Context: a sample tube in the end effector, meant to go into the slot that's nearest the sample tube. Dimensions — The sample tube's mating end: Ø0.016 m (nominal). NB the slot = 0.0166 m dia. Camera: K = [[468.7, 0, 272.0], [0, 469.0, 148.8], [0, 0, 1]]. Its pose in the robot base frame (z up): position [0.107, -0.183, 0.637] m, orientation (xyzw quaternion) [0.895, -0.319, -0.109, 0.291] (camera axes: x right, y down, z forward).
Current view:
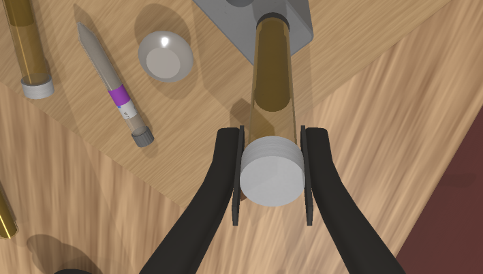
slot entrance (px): x=272, y=28
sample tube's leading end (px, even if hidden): x=272, y=32
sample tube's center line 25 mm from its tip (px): x=272, y=54
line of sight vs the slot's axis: 22 degrees
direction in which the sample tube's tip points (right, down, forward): [0.00, -0.59, 0.81]
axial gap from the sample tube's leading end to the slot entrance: 4.7 mm
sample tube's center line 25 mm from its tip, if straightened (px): x=271, y=54
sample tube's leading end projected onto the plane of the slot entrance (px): x=272, y=28
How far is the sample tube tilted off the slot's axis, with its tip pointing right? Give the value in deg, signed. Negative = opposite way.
-1
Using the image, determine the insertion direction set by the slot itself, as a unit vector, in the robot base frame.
[0.00, 0.00, -1.00]
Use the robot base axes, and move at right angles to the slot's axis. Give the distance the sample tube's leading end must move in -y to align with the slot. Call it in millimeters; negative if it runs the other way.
0.0
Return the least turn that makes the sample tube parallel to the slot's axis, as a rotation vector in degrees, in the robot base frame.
[0, 0, 0]
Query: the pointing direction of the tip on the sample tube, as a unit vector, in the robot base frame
[-0.01, 0.01, -1.00]
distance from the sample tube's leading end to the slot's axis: 0.2 mm
